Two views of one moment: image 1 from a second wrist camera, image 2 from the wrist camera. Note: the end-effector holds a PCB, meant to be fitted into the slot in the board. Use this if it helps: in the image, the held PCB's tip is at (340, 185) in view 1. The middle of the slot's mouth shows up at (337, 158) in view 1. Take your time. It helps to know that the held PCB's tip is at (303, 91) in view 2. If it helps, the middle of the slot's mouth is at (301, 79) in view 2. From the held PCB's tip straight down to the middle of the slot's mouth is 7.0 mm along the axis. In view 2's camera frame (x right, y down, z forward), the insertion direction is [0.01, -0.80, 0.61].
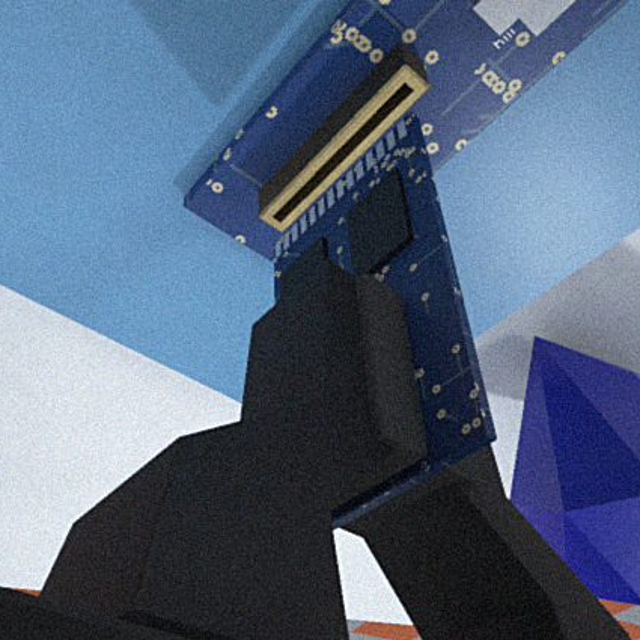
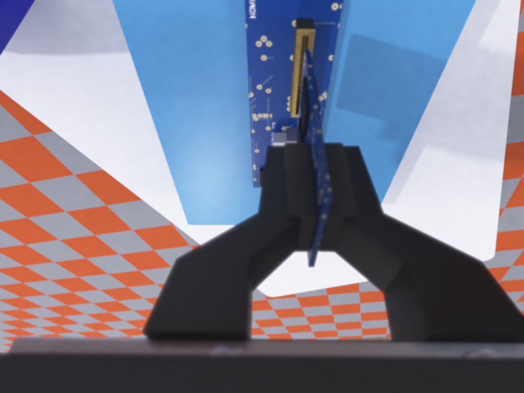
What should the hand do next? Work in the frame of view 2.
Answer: It's lined up and straight, so slide it straight in.

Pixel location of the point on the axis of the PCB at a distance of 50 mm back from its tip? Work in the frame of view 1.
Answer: (371, 469)

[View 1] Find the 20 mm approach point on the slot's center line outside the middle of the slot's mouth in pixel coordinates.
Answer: (347, 243)

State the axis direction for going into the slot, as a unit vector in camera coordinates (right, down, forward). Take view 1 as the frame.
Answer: [0.01, -0.79, 0.62]

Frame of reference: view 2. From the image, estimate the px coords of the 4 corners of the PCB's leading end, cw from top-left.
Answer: (304, 48), (310, 48), (301, 126), (297, 126)

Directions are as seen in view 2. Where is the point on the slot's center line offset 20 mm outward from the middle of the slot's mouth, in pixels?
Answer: (305, 118)

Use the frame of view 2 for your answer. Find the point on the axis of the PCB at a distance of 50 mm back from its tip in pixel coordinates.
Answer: (316, 223)

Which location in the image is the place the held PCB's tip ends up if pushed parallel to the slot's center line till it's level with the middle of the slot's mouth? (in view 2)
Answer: (301, 79)

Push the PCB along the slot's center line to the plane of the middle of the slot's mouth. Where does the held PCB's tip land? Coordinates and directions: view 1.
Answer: (337, 158)

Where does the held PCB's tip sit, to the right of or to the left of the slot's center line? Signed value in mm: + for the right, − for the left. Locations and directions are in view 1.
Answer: 0.0
